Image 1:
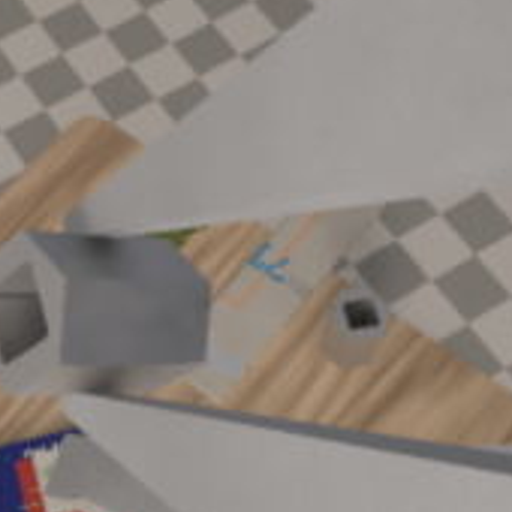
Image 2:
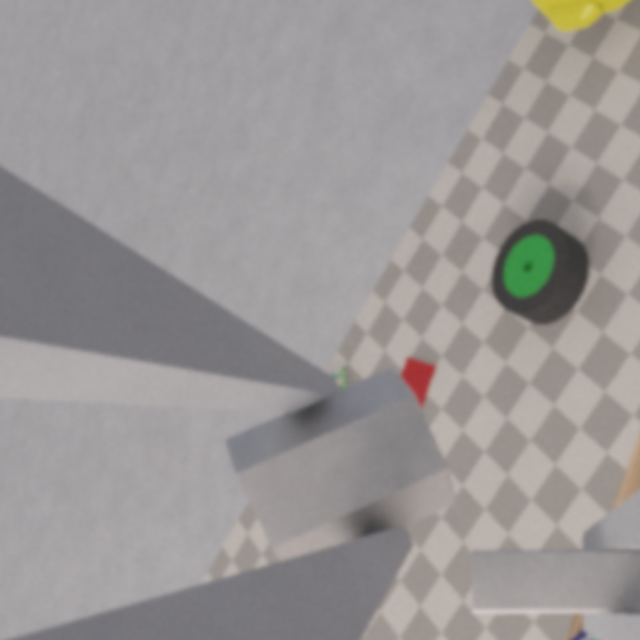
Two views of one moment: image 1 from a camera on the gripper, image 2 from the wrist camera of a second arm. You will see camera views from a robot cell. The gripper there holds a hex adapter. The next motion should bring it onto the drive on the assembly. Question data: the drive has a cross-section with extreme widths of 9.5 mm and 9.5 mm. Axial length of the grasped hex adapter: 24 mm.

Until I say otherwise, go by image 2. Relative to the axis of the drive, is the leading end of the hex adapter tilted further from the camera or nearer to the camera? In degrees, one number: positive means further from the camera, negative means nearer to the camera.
9
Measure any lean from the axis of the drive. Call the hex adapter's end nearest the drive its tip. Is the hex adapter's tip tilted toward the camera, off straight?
No.
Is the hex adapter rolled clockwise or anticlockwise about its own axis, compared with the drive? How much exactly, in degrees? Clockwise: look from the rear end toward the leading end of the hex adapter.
23° anticlockwise
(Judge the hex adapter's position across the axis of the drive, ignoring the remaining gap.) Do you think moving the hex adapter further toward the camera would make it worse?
Yes
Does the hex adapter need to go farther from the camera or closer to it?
Farther from the camera, by 16 mm.
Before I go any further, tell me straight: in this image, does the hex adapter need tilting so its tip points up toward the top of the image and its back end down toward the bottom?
No
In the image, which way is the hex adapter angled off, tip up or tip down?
Tip up
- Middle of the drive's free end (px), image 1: (71,466)
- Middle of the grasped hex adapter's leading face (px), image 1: (161,315)
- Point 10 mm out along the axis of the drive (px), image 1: (16,438)
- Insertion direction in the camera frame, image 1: [0.79, 0.46, 0.41]
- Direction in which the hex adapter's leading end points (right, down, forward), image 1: [0.80, 0.04, 0.59]
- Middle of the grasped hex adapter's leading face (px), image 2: (425,435)
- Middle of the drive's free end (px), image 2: (473,581)
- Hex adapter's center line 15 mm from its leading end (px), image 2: (323,480)
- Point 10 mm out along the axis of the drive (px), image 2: (407,582)
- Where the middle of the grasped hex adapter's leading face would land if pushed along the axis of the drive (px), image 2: (469,435)
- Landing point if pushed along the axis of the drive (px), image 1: (194,334)
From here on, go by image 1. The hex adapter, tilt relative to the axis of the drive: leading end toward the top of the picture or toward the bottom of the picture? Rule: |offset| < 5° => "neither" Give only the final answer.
Up
